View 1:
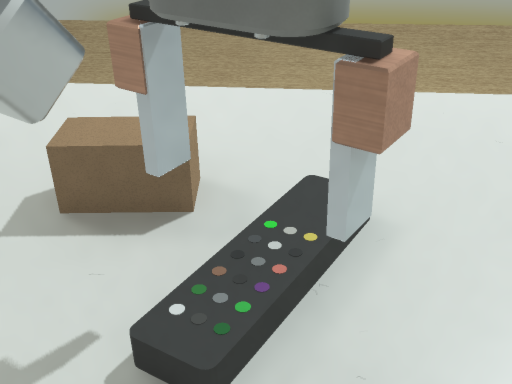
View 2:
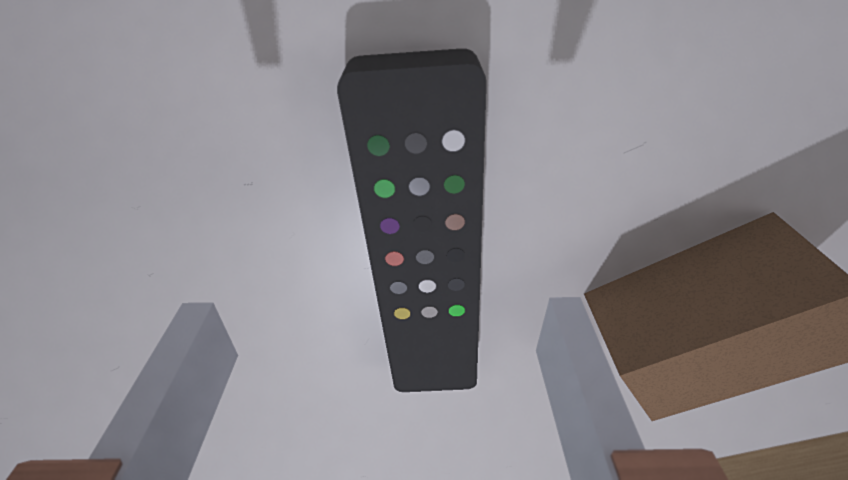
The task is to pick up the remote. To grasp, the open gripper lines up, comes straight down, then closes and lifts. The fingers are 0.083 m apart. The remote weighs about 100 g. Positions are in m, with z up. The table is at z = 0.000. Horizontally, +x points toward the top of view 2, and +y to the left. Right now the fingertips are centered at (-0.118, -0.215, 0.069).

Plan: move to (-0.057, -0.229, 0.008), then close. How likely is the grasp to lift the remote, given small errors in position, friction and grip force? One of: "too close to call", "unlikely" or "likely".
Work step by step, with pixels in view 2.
Open fingertips: (288, 25) and (575, 22)
Their height above the table: 0.008 m
Way in: clear.
The fingers overlap it by 0.010 m from their tips.
They only catch its edge, so the first finger pushes it aside.
Answer: unlikely

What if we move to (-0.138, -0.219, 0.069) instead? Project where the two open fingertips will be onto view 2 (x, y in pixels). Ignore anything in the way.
(260, 373) and (541, 369)

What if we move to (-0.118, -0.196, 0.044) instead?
(193, 267) and (461, 263)

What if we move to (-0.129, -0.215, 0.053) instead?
(255, 312) and (523, 307)

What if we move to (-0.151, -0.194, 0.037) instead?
(228, 319) and (450, 316)

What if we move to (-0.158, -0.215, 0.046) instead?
(282, 351) and (507, 347)

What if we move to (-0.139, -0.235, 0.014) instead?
(341, 254) and (548, 251)

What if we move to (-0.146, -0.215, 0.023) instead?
(290, 283) and (501, 280)

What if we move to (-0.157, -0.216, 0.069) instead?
(265, 407) and (521, 403)
